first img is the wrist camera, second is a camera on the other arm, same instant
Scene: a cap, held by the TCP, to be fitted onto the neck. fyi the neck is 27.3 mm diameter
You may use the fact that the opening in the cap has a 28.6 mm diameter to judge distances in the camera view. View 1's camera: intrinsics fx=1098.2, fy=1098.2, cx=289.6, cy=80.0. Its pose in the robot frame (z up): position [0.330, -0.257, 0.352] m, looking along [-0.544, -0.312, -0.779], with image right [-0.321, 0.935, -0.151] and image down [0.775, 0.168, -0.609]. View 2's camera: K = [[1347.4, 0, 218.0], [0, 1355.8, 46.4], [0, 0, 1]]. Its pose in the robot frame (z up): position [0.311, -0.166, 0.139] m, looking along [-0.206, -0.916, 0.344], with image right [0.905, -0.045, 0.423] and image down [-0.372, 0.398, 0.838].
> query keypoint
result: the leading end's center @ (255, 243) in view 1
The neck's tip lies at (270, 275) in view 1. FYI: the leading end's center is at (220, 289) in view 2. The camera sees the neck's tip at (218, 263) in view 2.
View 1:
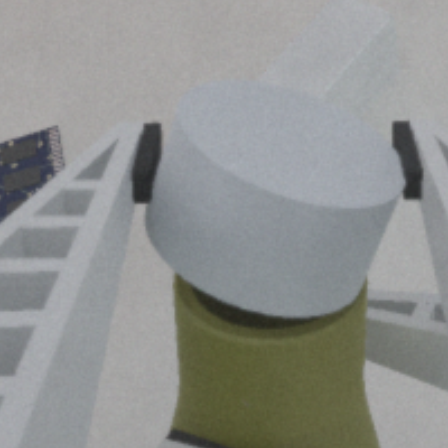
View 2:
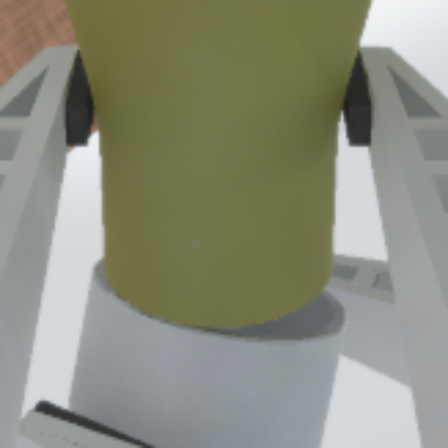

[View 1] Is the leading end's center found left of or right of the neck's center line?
Left

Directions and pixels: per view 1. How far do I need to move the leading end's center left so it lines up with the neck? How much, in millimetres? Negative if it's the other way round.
-2.1

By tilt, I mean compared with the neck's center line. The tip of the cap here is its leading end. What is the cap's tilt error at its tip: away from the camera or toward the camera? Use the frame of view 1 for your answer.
The tip is off by 3.7° toward the camera.

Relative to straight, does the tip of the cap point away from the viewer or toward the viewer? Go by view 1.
toward

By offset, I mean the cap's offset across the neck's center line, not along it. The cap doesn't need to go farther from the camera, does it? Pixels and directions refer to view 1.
No, it doesn't.

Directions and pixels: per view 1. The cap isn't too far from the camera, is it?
Yes, it is.

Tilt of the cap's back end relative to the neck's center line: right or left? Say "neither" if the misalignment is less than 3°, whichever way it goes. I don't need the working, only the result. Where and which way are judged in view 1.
Right

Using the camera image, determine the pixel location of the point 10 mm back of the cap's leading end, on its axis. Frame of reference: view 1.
(277, 183)

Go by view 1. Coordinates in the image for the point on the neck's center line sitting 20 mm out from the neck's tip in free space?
(269, 154)

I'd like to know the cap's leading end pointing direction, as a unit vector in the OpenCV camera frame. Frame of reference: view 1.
[-0.31, 0.87, 0.39]

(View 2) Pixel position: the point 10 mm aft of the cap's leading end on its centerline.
(205, 366)

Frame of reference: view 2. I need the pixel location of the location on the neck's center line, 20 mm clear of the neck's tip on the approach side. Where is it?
(218, 400)

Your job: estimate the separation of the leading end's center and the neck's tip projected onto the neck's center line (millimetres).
5.1 mm

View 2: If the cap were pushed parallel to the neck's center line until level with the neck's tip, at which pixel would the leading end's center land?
(220, 253)

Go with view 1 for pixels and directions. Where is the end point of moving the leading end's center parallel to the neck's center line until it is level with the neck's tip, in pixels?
(255, 272)

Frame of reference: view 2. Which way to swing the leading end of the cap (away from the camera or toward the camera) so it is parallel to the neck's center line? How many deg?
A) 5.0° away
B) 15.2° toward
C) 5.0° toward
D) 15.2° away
B

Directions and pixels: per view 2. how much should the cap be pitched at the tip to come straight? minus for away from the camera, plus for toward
+15.2°

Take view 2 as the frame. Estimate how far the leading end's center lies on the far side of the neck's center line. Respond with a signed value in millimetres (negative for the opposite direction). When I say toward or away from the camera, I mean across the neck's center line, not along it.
2.2

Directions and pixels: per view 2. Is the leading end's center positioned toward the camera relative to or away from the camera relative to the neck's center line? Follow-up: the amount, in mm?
Away, 2.2 mm
